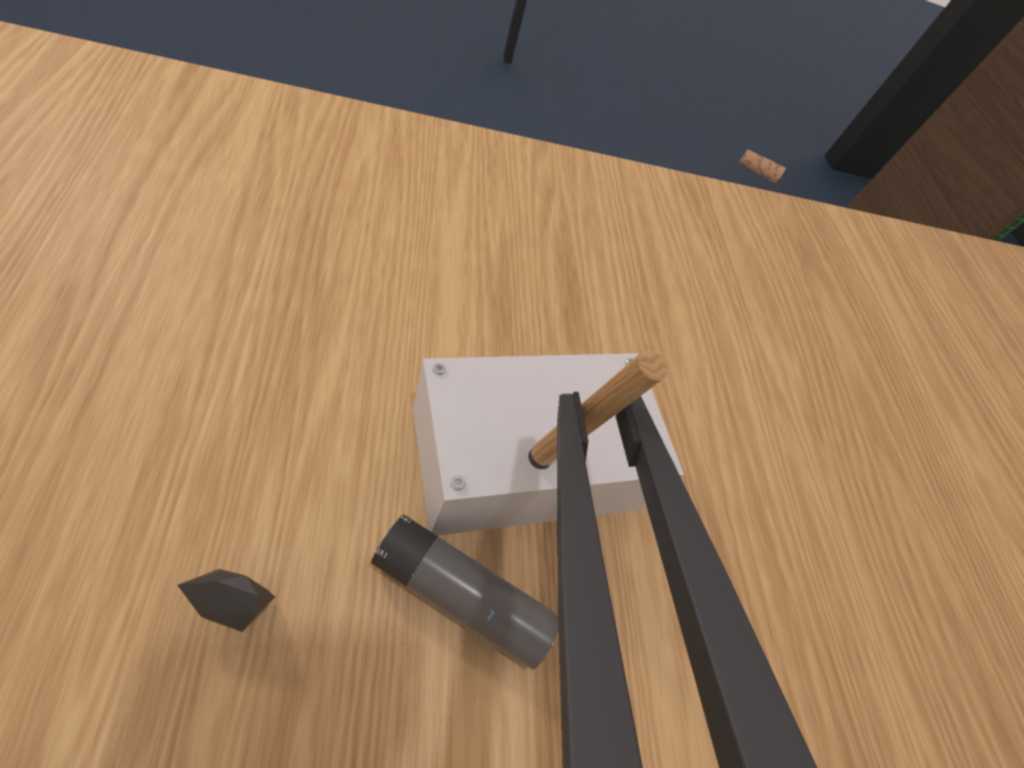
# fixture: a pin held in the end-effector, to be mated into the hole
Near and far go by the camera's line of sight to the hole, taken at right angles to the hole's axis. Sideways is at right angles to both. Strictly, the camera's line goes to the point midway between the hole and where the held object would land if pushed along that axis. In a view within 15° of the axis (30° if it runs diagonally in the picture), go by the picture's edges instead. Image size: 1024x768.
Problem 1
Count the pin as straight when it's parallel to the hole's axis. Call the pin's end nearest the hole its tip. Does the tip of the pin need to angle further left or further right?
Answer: Further right
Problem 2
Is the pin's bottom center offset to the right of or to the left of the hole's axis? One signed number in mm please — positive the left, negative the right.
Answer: 0
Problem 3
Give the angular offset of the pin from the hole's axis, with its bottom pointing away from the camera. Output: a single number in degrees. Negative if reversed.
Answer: 1
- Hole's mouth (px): (540, 457)
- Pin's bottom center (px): (542, 453)
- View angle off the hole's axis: 31°
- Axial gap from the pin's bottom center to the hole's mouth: 4 mm
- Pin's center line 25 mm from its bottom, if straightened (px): (565, 421)
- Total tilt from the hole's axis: 9°
